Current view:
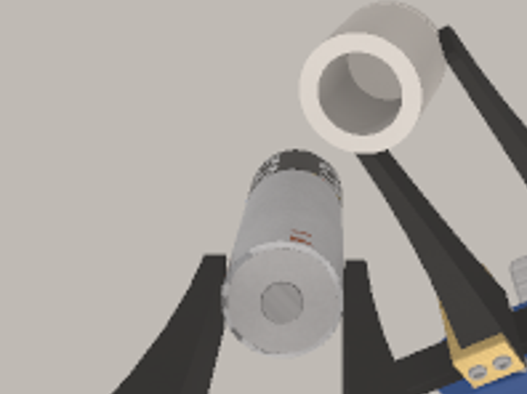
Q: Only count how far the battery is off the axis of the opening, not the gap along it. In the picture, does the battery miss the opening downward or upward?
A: It misses downward in the picture.
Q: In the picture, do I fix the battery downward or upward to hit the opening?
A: Fix it upward in the picture.
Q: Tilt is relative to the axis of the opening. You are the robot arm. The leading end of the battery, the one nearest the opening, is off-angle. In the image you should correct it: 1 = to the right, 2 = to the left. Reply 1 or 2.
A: 1
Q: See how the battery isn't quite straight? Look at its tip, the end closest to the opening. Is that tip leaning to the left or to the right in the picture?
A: Left
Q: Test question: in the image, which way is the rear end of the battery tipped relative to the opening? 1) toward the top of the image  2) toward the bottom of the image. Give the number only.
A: 1
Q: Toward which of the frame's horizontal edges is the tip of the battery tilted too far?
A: Toward the bottom edge
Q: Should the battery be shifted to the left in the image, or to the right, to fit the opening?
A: It should be shifted to the right.
